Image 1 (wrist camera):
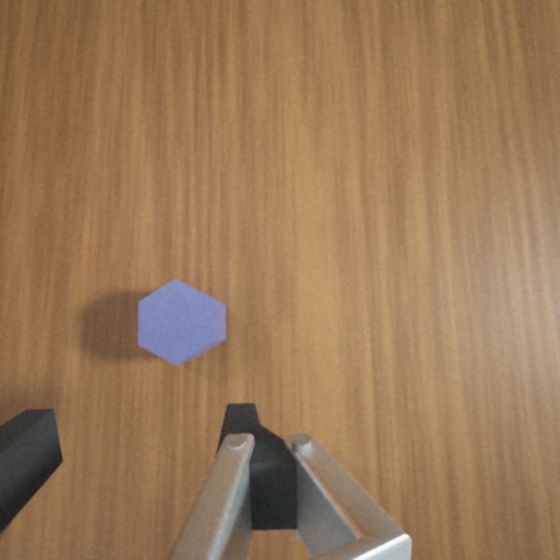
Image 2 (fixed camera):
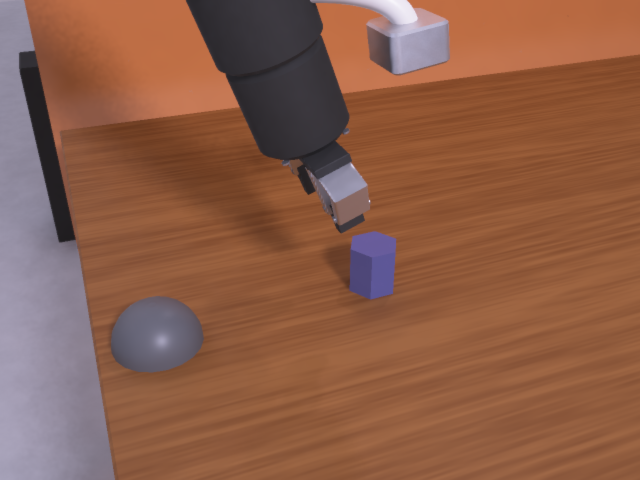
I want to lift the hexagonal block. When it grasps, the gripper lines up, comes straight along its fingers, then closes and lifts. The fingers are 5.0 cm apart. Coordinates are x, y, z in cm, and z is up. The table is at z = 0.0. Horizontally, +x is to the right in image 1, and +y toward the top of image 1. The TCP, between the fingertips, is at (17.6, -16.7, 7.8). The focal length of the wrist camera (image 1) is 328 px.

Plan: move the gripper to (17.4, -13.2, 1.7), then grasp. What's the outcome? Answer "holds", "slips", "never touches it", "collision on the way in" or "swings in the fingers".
holds

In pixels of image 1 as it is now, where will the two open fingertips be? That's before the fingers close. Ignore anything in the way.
(141, 321) and (242, 318)

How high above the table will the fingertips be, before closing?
1.7 cm

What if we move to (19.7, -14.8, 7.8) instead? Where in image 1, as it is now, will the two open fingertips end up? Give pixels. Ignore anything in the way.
(132, 366) and (296, 362)

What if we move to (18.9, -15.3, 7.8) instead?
(107, 385) and (273, 380)

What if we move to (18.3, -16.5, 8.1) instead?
(74, 431) and (248, 426)

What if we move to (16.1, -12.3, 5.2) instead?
(75, 294) and (202, 291)

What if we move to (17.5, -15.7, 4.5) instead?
(111, 381) and (237, 377)

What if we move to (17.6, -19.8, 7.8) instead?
(48, 549) and (226, 543)
